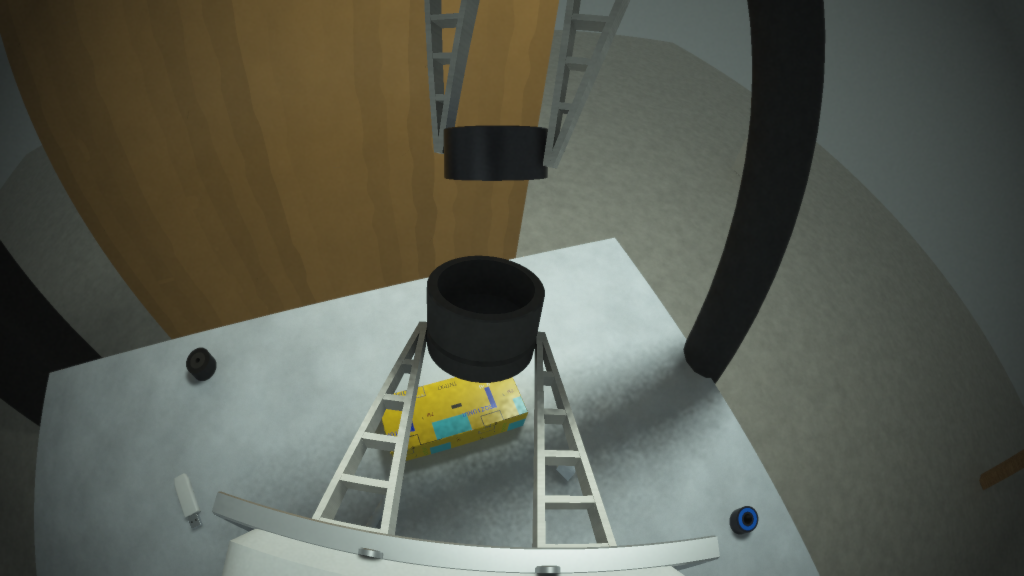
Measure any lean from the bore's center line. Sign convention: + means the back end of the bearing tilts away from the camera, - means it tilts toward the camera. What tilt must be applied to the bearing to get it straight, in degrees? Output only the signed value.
-14
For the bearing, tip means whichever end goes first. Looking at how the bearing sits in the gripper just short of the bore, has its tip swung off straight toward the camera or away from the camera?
Its tip has swung 14° toward the camera.
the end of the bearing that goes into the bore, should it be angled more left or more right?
left
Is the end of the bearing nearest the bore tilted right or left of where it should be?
right
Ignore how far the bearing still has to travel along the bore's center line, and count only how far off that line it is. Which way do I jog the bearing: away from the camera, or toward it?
toward
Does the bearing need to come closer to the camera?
Yes.
